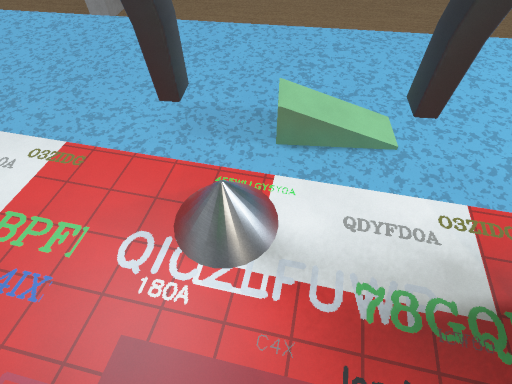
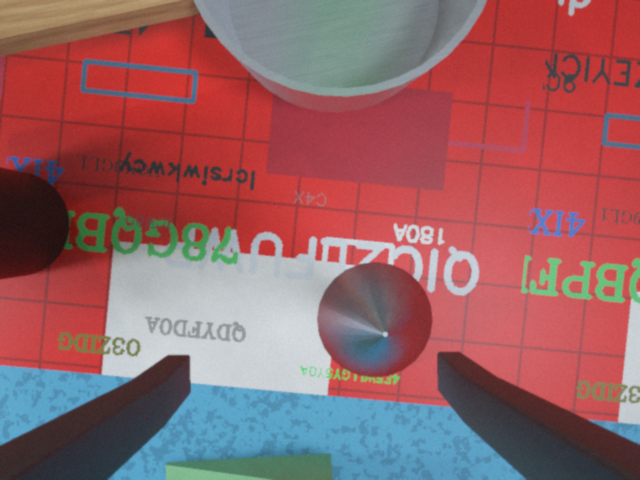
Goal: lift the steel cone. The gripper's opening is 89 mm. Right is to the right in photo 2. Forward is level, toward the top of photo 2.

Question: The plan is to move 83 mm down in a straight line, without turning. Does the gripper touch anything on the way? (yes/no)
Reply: yes
